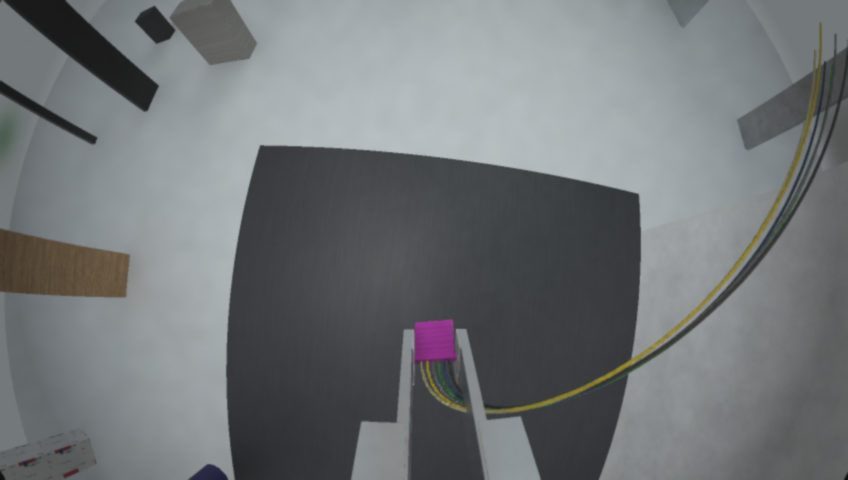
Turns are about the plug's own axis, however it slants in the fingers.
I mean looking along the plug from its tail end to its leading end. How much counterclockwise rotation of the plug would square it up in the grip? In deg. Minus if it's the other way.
-9.2
